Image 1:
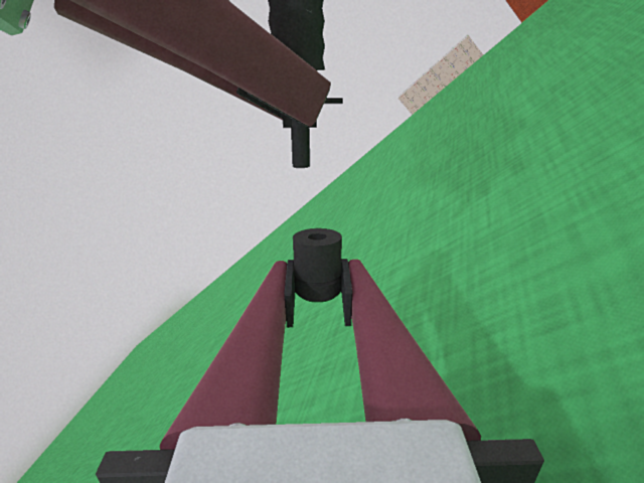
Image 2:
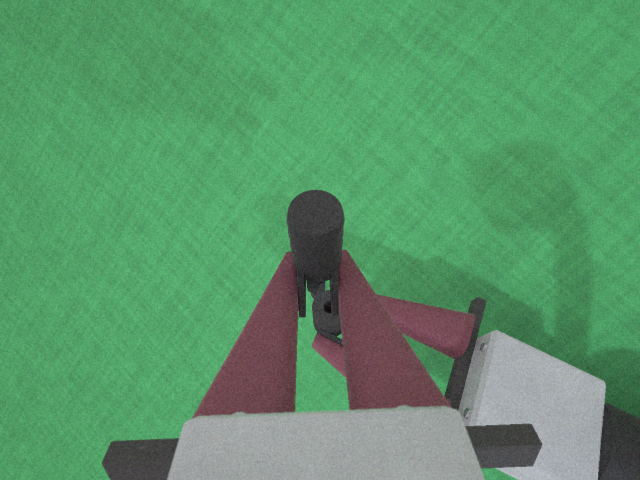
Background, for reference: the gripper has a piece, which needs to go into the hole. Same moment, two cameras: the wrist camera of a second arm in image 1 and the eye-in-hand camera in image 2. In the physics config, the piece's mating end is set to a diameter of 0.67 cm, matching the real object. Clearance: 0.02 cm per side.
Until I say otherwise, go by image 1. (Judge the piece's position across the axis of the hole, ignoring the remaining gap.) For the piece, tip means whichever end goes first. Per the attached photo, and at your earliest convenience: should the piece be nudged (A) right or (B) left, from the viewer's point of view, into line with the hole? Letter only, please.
A

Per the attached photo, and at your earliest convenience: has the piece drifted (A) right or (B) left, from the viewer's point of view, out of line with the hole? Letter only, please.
B

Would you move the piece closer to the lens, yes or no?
Yes

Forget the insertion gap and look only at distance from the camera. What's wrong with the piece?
Too far from the camera.

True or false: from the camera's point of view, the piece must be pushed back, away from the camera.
False
